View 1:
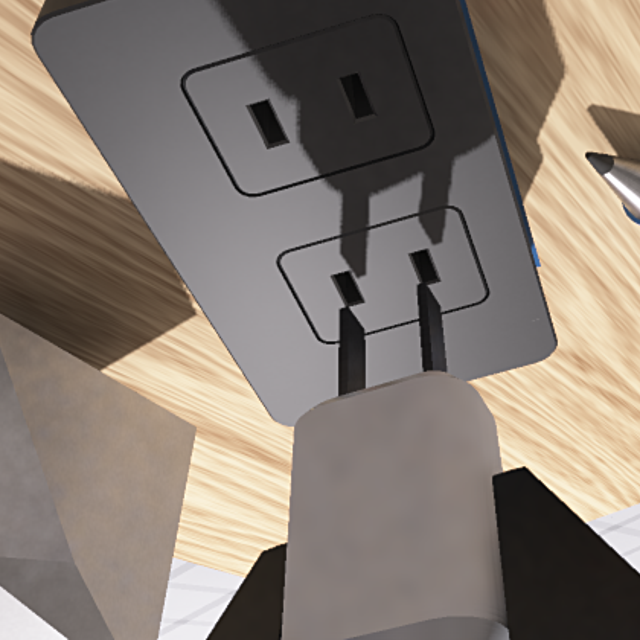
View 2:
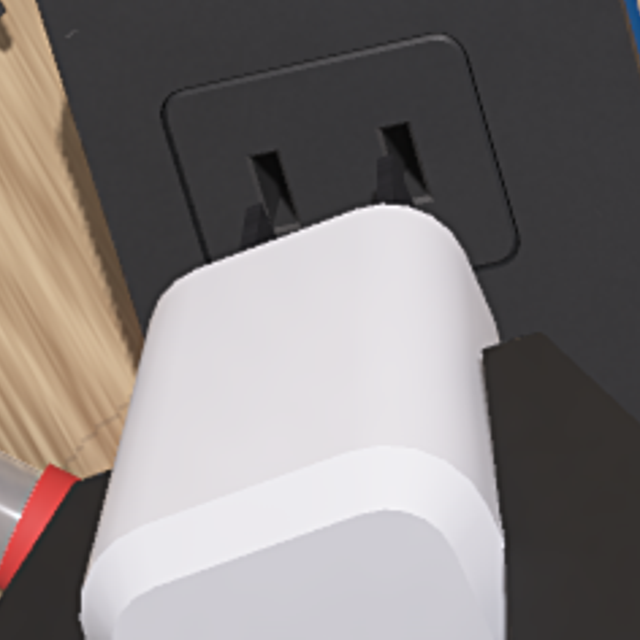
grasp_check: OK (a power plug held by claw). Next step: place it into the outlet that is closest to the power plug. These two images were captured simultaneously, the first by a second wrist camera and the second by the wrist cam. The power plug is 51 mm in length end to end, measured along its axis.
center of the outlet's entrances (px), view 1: [386, 278]
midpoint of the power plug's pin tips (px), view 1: [390, 305]
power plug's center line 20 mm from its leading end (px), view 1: [395, 426]
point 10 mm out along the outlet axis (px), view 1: [392, 330]
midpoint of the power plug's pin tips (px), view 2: [332, 209]
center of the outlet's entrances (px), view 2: [338, 178]
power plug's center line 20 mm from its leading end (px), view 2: [324, 340]
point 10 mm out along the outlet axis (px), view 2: [328, 237]
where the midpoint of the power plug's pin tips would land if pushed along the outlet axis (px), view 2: [338, 178]
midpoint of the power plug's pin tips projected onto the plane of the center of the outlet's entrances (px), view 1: [386, 278]
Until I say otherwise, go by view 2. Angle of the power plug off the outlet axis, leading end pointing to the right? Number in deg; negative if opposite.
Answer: -3.3
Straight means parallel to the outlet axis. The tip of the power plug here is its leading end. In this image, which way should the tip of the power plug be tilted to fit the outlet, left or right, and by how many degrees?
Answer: Right, 3.3 degrees
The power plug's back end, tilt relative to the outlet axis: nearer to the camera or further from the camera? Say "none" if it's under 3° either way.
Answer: none
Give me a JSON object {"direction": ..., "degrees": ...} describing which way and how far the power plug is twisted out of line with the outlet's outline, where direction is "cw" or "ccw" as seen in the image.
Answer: {"direction": "ccw", "degrees": 7.0}
